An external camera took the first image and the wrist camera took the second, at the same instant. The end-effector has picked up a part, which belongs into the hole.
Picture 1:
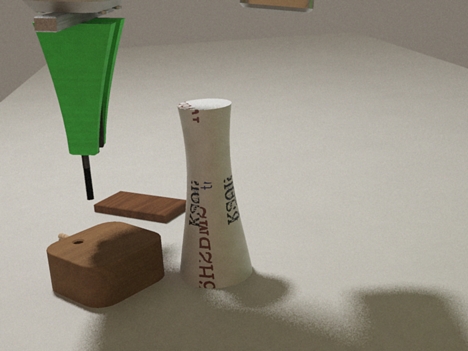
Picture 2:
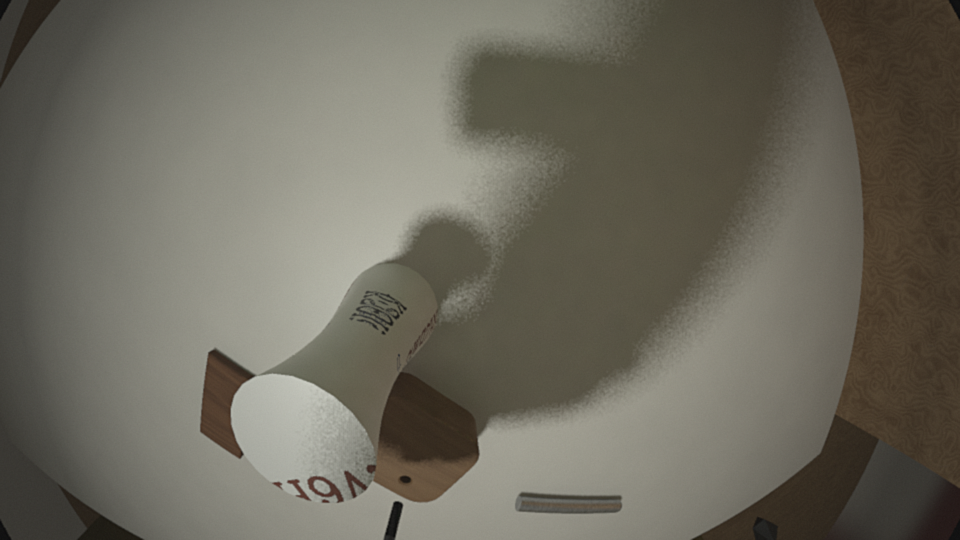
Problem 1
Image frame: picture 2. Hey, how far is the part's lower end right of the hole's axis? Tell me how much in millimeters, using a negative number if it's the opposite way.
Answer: -1.3

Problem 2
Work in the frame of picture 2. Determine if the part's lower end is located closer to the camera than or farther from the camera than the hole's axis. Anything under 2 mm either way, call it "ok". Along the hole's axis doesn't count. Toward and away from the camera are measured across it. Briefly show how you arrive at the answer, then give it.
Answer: Picture 2: tip at [398, 504], hole at [405, 480]
Picture 1: tip at [90, 199], hole at [78, 241]
Let g be the gap along the axis, d the offset away from picture 2's camera, and s the offset to the right in picture 2
s ≈ -1.3 mm
In picture 2 it looks 9.7 mm out along the axis: 0.7 g + 0.72 d = 9.7
In picture 1 it looks 9.3 mm across the axis (right is positive): -0.87 d - 0.5 s = 9.3
Solving: g = 24.1 mm, d = -9.9 mm
Answer: Closer
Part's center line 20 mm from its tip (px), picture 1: [85, 162]
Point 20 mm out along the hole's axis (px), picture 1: [73, 207]
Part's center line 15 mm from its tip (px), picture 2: [390, 533]
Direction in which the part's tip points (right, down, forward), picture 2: [-0.01, -0.15, 0.99]
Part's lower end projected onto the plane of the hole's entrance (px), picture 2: [405, 464]
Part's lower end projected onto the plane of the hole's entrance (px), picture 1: [96, 241]

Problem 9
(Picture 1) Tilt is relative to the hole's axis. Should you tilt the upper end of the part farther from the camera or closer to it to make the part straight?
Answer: closer

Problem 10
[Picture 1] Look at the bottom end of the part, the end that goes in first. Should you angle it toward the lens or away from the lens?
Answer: away
